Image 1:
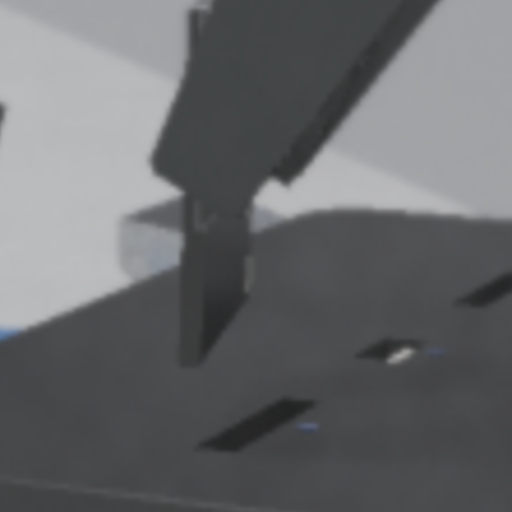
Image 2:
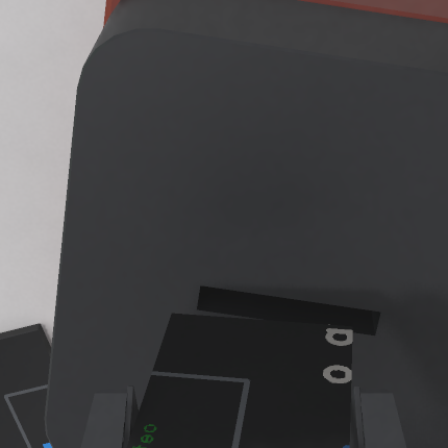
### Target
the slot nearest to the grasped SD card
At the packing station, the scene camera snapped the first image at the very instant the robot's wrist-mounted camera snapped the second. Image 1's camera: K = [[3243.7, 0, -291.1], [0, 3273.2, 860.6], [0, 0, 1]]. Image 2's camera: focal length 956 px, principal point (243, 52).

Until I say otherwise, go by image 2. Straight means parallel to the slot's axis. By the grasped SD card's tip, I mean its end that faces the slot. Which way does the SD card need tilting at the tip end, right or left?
Left

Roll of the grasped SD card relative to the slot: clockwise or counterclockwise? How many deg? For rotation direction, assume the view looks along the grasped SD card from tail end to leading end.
9 deg counterclockwise

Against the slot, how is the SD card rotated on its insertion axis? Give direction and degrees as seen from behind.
Anticlockwise 9°

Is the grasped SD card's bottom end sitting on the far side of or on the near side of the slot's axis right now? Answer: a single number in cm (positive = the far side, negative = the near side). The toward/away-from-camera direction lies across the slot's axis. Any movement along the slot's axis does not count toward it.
-0.43

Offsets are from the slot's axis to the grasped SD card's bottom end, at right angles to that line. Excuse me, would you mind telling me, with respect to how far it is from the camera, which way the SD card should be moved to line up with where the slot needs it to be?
Farther from the camera

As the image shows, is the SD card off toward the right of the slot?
No

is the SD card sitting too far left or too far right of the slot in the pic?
too far left

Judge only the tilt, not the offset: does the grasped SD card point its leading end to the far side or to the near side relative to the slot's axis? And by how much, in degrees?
1 deg to the far side

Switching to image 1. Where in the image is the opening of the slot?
(259, 424)

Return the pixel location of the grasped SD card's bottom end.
(215, 330)

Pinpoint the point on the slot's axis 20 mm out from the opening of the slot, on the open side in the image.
(274, 213)

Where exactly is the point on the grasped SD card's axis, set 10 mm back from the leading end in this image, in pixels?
(218, 225)

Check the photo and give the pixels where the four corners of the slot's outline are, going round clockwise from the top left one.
(193, 447), (282, 397), (322, 402), (235, 452)

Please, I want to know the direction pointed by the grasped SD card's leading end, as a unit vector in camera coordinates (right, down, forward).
[0.04, 0.91, 0.42]

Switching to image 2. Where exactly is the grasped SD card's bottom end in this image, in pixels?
(261, 325)

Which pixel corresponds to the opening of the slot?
(288, 310)

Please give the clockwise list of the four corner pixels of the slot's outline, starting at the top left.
(200, 285), (380, 312), (375, 335), (196, 309)

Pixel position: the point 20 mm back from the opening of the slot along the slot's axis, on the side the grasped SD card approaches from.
(291, 407)

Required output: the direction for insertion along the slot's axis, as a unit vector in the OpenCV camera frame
[0.03, -0.34, 0.94]

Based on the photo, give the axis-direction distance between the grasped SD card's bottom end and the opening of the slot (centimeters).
0.94

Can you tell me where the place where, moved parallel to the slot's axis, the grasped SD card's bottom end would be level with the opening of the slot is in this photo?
(262, 285)

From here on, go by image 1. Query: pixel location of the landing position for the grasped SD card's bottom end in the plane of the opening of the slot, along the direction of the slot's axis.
(209, 428)

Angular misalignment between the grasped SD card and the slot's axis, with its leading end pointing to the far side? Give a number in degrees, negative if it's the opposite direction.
5

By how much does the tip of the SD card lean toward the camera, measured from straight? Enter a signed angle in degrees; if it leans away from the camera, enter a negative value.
-5°
